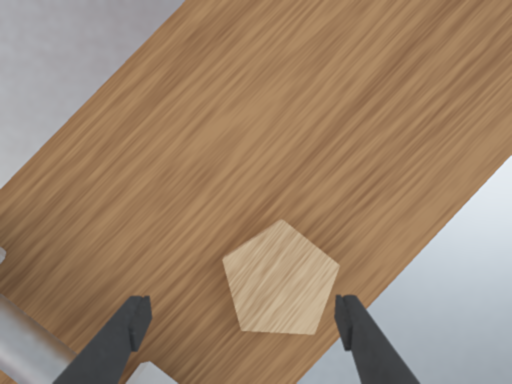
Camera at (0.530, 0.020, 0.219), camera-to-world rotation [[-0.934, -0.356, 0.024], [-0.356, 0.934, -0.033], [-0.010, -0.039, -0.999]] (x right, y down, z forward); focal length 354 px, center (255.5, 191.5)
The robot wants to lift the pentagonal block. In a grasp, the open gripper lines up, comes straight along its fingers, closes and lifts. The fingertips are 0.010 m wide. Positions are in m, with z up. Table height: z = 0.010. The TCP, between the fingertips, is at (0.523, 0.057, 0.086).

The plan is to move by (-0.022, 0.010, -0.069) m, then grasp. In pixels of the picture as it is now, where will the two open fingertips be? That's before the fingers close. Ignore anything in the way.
(219, 302) and (339, 301)

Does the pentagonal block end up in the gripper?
Yes

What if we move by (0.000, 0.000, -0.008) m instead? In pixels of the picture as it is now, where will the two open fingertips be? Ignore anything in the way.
(157, 300) and (330, 299)

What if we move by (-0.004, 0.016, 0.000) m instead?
(146, 351) and (330, 351)

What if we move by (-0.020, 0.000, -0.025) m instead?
(211, 307) and (365, 306)

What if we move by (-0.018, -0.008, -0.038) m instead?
(216, 282) and (358, 281)

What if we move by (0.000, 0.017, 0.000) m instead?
(134, 349) and (318, 349)

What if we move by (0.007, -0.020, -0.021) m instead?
(169, 243) and (325, 242)

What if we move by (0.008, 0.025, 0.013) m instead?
(89, 380) and (293, 380)
